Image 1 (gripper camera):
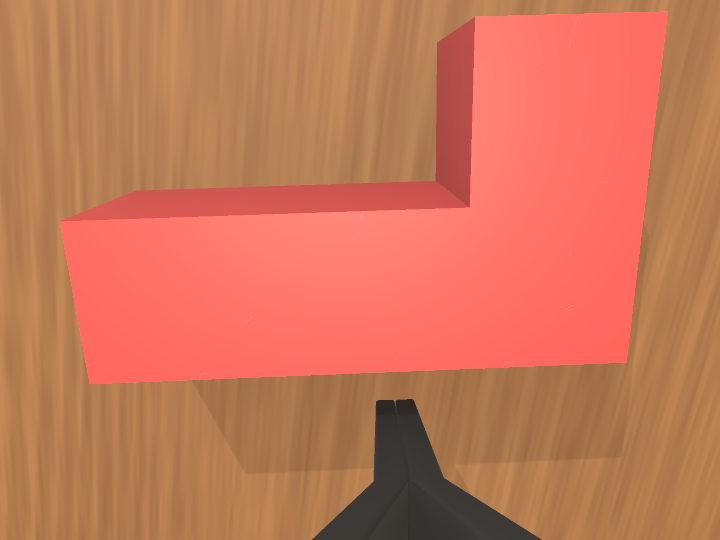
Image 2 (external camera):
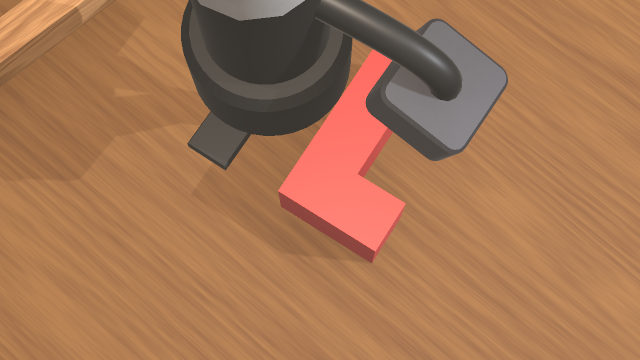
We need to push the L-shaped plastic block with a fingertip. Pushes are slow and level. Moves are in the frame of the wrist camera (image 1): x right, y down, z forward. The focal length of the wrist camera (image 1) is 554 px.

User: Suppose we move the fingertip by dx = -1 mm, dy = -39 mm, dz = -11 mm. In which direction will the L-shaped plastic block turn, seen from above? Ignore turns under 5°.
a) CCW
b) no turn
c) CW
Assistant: b

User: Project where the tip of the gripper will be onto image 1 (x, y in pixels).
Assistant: [395, 274]

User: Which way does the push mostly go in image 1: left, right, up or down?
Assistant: up

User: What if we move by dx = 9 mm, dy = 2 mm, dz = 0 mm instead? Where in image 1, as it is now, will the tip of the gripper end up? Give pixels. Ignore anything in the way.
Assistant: [434, 455]
